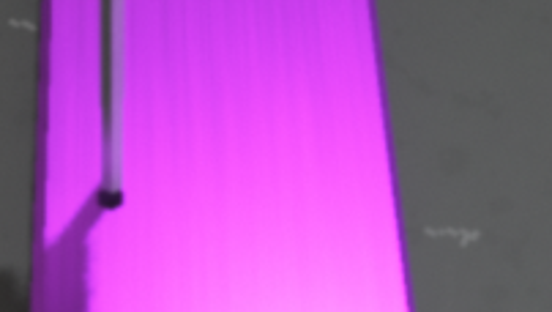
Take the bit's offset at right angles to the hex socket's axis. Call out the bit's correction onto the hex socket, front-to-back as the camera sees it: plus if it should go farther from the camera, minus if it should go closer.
-2.2 mm
